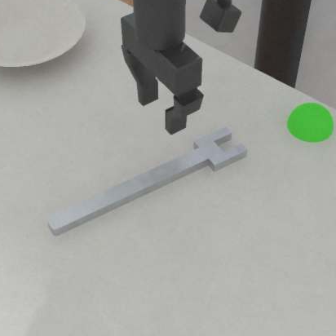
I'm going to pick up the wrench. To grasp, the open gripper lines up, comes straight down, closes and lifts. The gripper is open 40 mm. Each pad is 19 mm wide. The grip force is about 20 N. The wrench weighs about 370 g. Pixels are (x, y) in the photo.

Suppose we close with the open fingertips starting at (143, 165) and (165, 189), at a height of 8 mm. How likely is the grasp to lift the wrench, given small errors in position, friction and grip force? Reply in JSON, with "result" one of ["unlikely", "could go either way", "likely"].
{"result": "could go either way"}
